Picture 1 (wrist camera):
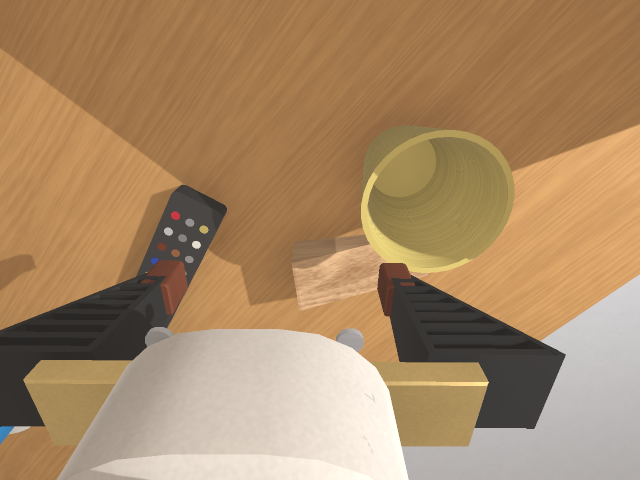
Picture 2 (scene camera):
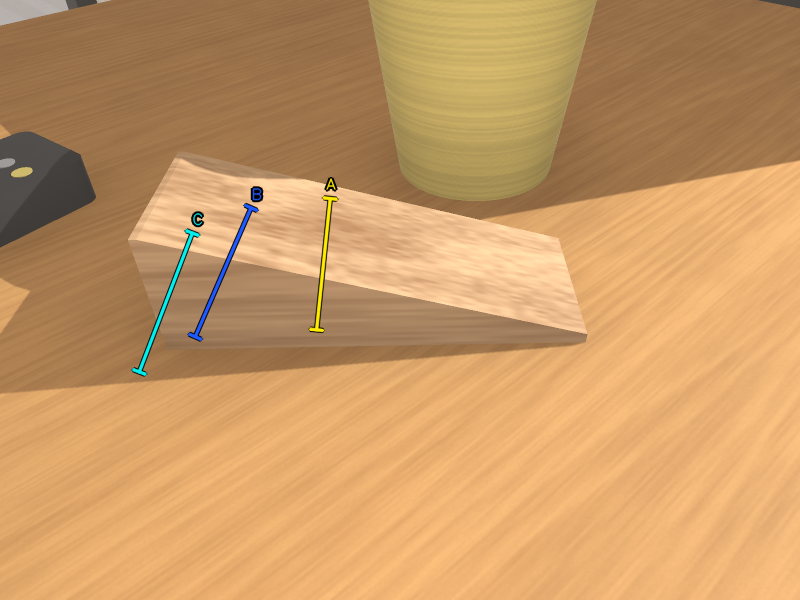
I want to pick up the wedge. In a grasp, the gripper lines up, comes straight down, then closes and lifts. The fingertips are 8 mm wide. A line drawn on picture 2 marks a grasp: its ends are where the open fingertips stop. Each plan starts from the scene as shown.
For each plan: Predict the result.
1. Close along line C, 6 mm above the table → It's held firmly, and lifts cleanly.
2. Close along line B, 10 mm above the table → It's held firmly, and lifts cleanly.
